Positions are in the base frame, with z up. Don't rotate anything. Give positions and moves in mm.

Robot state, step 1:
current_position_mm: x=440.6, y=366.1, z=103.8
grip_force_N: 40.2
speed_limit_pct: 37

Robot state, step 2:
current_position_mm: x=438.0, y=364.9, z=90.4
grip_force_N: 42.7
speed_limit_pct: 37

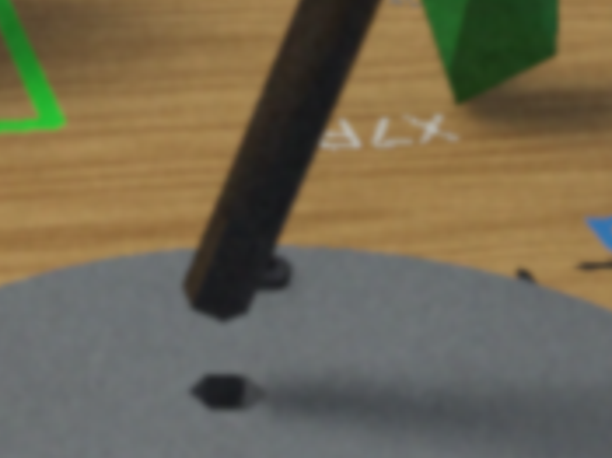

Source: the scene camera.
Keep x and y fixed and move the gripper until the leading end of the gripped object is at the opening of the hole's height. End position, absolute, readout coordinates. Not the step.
x=438.0, y=364.9, z=81.0
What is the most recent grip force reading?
42.7 N
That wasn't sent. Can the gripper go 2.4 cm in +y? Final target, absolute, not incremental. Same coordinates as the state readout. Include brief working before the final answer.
Now at x=438.0, y=364.9, z=90.4
Move by x=0.0, y=24.0, z=0.0
x: 438.0 + 0.0 = 438.0
y: 364.9 + 24.0 = 388.9
z: 90.4 + 0.0 = 90.4
Answer: x=438.0, y=388.9, z=90.4
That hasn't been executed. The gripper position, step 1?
x=440.6, y=366.1, z=103.8
